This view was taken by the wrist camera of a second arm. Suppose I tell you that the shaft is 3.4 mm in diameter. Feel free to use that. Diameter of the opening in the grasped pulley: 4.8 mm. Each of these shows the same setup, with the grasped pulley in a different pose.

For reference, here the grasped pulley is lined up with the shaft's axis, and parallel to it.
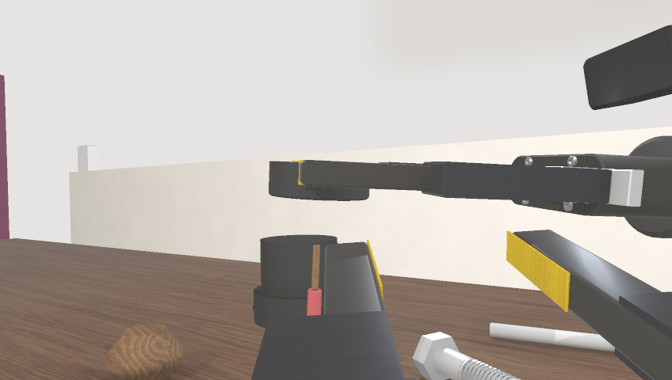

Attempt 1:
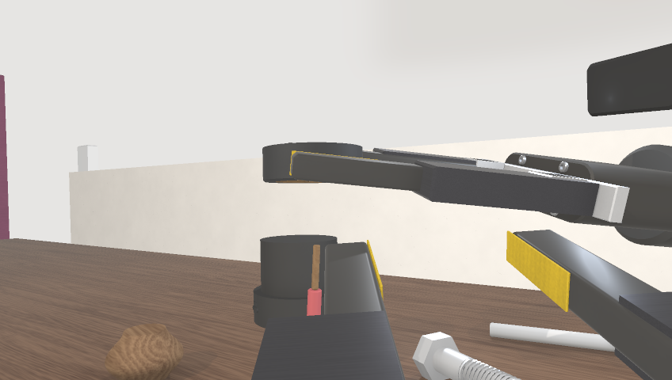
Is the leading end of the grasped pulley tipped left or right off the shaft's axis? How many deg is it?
Right, 3°
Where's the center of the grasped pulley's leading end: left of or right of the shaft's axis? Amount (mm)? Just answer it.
Left, 2.9 mm

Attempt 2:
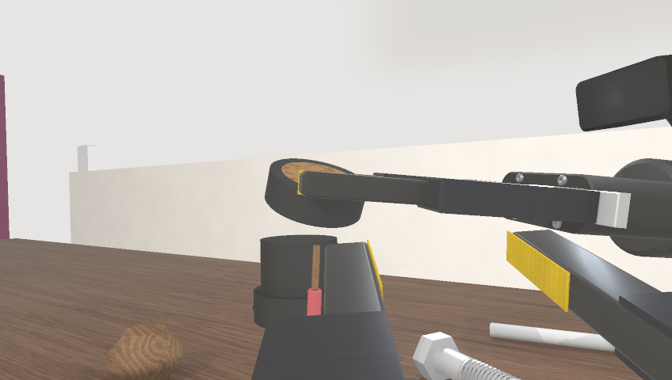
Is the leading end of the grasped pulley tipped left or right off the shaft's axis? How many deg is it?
Left, 10°
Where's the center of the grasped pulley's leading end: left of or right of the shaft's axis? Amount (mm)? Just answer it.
Left, 2.5 mm

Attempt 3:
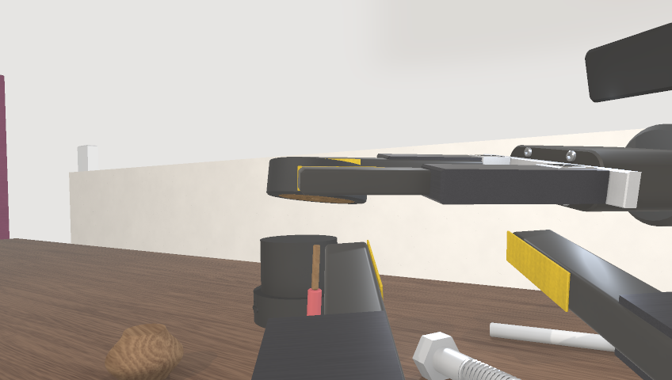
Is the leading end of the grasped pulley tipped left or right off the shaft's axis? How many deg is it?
Left, 3°
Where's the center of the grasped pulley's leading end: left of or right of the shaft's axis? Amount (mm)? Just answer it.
Left, 1.1 mm

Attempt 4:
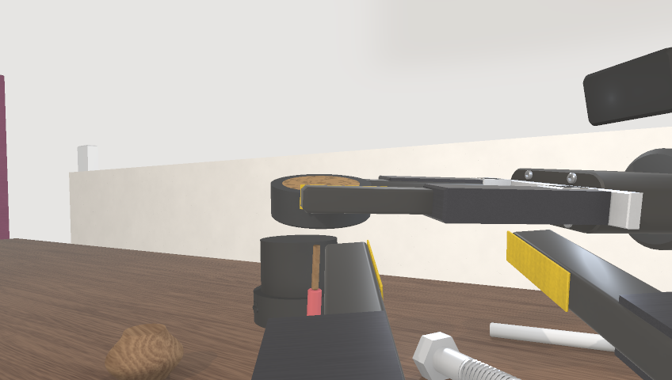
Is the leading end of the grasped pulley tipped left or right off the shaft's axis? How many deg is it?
Right, 2°
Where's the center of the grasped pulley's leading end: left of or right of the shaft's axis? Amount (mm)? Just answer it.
Right, 1.3 mm

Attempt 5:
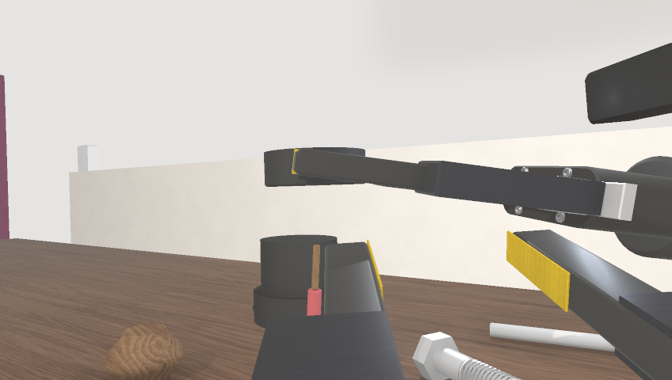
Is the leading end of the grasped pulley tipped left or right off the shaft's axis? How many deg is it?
Right, 4°
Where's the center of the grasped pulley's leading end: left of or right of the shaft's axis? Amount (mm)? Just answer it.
Left, 1.6 mm

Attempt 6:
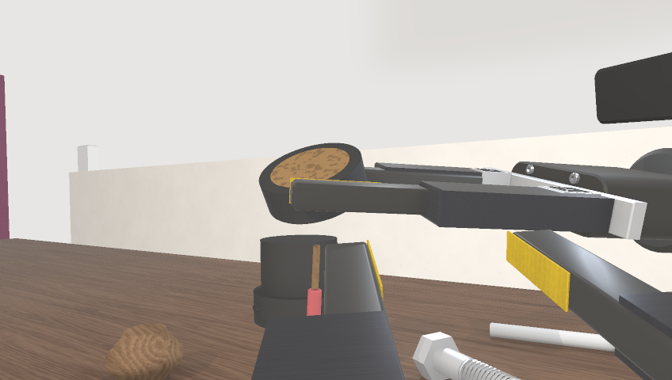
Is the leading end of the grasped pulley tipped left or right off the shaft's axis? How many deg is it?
Right, 17°
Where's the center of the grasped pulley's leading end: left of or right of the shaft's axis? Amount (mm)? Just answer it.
Left, 0.2 mm

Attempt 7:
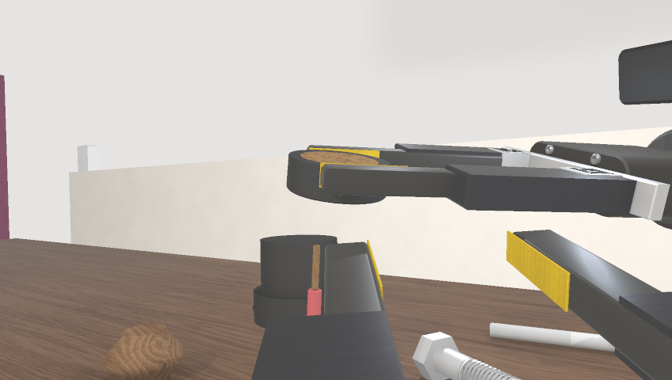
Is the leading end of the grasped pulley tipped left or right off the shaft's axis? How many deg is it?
Left, 3°
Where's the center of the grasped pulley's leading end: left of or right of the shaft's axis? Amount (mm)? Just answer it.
Right, 8.0 mm
